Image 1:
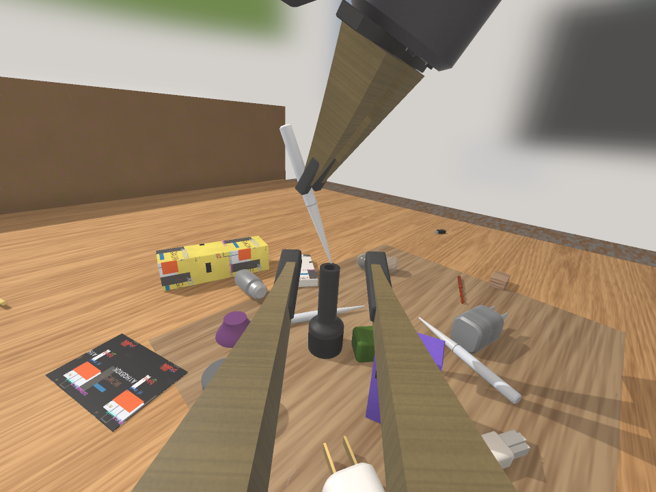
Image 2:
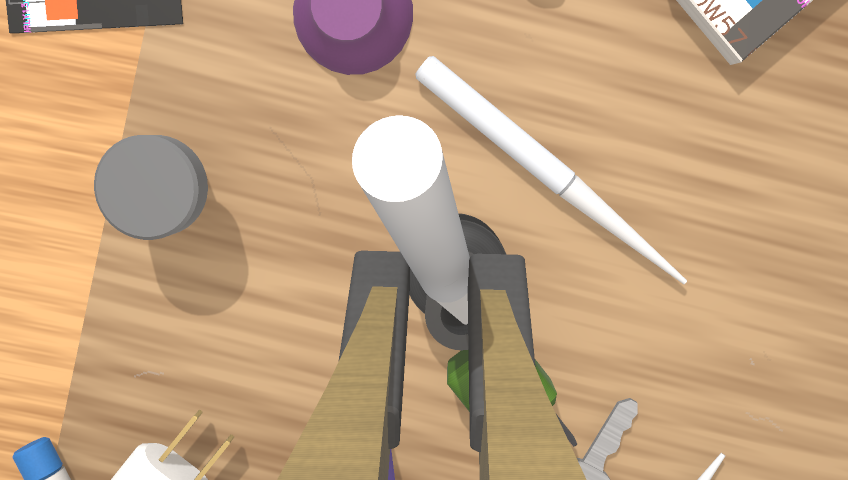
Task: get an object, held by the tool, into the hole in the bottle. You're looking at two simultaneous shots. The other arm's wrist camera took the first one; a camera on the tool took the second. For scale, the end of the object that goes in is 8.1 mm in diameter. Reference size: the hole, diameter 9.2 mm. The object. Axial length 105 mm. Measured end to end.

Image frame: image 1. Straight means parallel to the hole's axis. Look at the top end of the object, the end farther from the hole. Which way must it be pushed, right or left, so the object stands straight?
Right

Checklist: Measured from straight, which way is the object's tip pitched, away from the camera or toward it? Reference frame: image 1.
The tip is pitched 6° toward the camera.

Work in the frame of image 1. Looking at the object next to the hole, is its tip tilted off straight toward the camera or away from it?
Its tip is tilted off toward the camera.

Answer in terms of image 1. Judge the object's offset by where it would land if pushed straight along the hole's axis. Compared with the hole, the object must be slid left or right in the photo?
Left

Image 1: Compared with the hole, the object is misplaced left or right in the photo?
Right
